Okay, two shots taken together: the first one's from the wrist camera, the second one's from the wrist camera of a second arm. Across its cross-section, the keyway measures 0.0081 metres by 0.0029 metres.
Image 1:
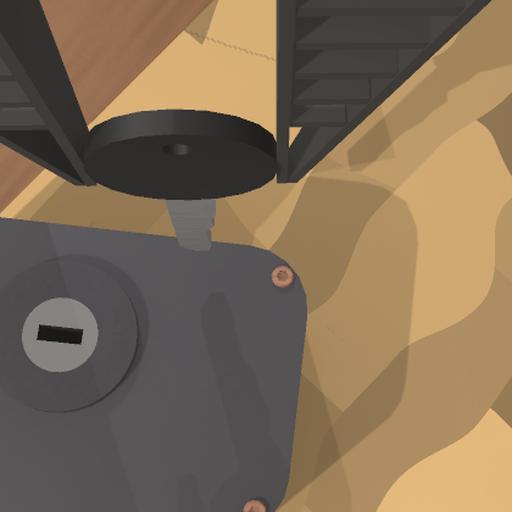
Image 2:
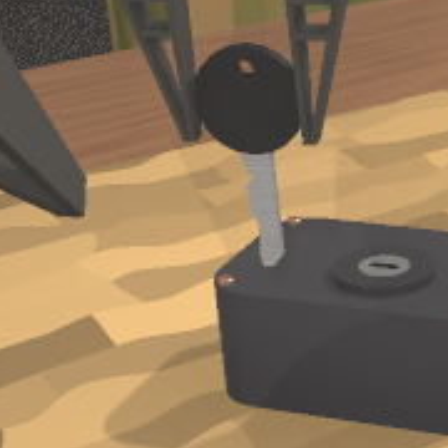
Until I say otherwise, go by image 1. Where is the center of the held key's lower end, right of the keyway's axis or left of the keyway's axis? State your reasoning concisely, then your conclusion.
Tip at (202, 244), keyway at (60, 334)
Gap along the axis ≈ 5.6 mm
Pushed straight in, it lands at (204, 251)
Its miss has a component of 141.0 px right
Scale that way ≈ 5.47 px/mm
Offset = 141.0 / 5.47 = 25.8 mm
Answer: right
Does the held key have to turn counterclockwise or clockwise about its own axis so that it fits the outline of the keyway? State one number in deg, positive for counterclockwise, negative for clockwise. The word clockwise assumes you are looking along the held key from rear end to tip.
-8
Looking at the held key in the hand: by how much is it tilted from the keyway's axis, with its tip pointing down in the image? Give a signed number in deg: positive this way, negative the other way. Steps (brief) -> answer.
Tip at (202, 244)
50 mm back along its center line: (178, 143)
If it were straight, that would be at (174, 157)
The difference has a component of 14.4 px up in the image
At about 7.03 px/mm, that's 14.4 / 7.03 = 2.0 mm
Its rear end leans asin(2.0 / 50) = 2° that way, so its tip points down in the image
Answer: 2
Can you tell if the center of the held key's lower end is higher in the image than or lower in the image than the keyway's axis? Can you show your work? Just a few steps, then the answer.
Tip at (202, 244), keyway at (60, 334)
Gap along the axis ≈ 5.6 mm
Pushed straight in, it lands at (204, 251)
Its miss has a component of 85.0 px up in the image
Scale that way ≈ 5.33 px/mm
Offset = 85.0 / 5.33 = 15.9 mm
Answer: higher
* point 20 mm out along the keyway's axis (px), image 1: (34, 316)
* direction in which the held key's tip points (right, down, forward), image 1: [-0.06, 0.26, 0.96]
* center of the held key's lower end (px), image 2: (269, 264)
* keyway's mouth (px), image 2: (384, 265)
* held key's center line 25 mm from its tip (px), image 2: (259, 173)
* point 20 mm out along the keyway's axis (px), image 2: (380, 195)
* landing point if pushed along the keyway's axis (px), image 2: (271, 283)
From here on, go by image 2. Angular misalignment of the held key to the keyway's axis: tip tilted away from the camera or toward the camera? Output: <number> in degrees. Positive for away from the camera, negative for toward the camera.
2
